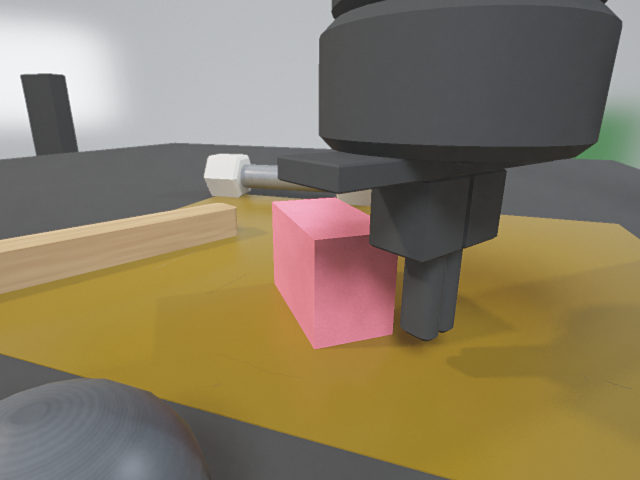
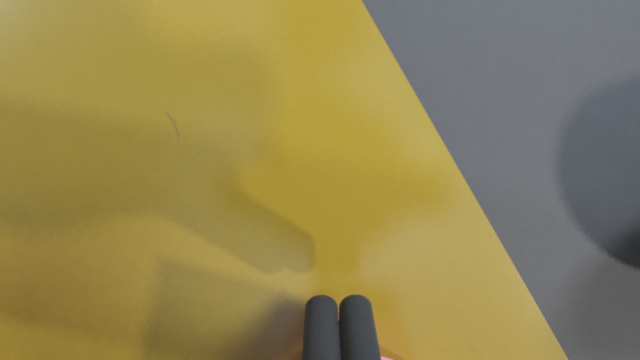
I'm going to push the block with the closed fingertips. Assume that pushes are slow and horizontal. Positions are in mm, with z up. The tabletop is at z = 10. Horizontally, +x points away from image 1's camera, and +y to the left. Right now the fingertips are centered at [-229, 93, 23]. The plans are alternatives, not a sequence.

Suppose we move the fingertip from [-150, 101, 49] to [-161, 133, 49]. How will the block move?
It slides, and turns counterclockwise by about 30° (seen from above).

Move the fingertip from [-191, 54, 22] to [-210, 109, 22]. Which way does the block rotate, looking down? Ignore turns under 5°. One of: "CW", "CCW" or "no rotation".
CW

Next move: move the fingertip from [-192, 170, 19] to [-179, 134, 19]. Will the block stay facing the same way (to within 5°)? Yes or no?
No
